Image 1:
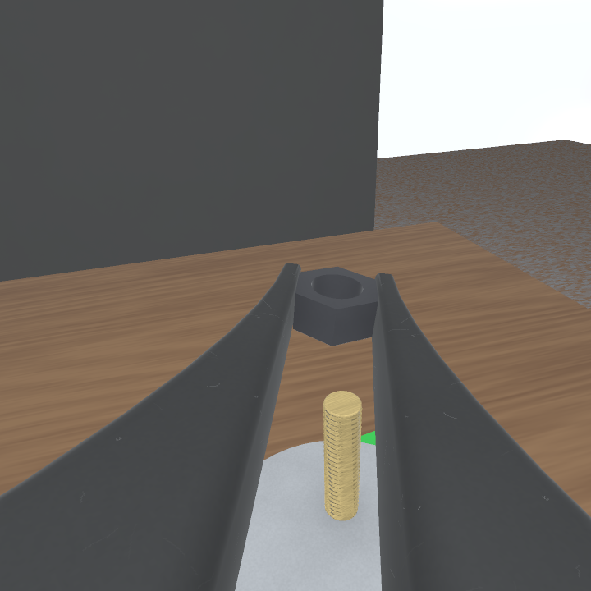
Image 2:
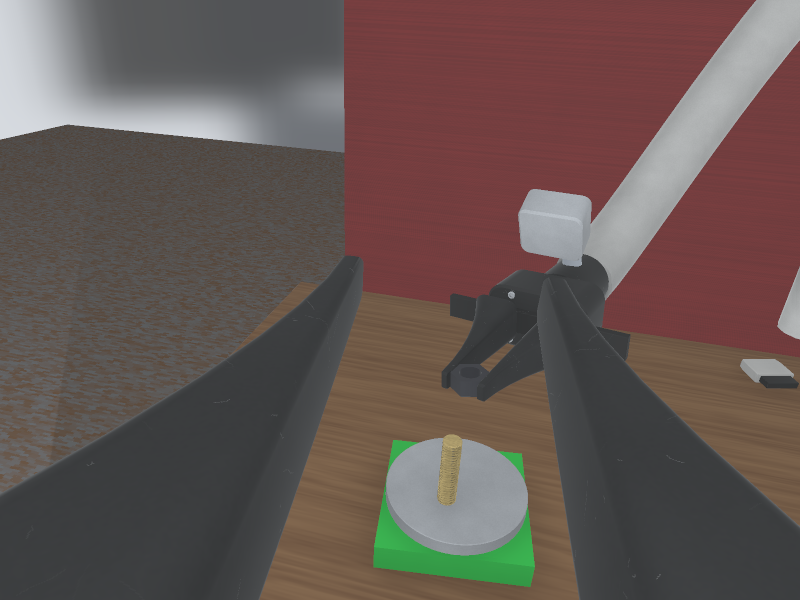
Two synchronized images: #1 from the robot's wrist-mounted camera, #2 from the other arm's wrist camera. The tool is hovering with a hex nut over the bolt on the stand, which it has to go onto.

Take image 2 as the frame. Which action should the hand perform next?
Tilt the hex nut's top 5.1 degrees right and 3.2 degrees to the near side, pivoting on its lower end. Shift the hex nut 6.4 mm left and 7.1 mm to the near side. Then push it straight on.

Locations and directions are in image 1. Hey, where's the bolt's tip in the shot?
(342, 402)

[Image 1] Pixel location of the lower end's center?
(332, 321)

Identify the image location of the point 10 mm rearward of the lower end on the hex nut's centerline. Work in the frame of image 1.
(336, 286)

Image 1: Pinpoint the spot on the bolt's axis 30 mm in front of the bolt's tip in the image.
(343, 317)

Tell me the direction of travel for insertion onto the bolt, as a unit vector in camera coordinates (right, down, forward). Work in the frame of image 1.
[0.04, 0.88, 0.47]

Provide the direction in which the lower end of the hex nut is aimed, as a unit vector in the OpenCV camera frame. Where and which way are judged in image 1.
[-0.06, 0.87, 0.49]

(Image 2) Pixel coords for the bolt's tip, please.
(452, 440)

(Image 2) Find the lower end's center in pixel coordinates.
(469, 387)

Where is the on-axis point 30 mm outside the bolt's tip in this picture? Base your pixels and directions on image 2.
(457, 399)

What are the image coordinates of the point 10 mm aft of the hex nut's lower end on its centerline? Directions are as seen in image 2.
(470, 372)

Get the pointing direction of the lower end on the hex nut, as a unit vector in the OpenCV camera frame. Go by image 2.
[0.04, 0.92, 0.40]

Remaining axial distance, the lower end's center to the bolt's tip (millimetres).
34.2 mm

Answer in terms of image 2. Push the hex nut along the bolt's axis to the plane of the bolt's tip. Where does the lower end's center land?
(464, 434)

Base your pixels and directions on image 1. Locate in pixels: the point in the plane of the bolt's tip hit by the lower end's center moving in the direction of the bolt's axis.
(332, 423)
